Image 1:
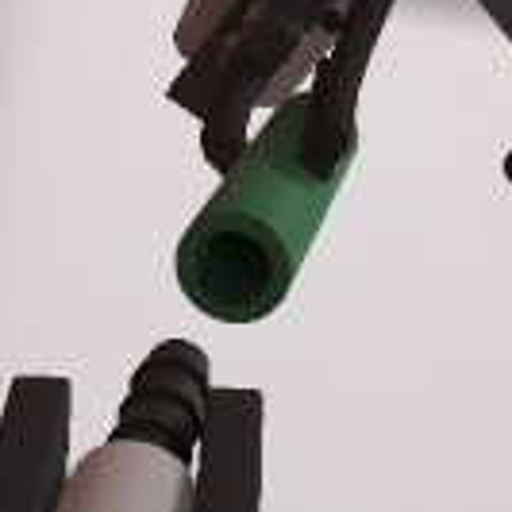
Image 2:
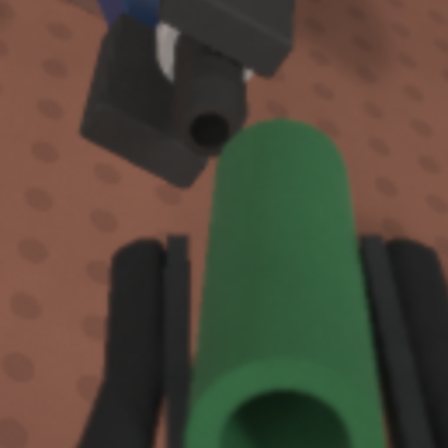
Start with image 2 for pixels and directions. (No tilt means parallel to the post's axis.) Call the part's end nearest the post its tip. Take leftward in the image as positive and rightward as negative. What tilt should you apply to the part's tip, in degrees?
2°
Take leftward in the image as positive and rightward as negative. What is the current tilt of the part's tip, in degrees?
-2°
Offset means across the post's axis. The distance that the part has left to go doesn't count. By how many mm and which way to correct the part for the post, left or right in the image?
7 mm left
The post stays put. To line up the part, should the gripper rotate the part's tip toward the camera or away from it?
Rotate the tip 8° toward the camera.
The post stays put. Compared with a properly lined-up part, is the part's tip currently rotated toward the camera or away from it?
The tip is rotated 8° away from the camera.
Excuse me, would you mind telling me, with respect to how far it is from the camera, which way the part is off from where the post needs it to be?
Too far from the camera
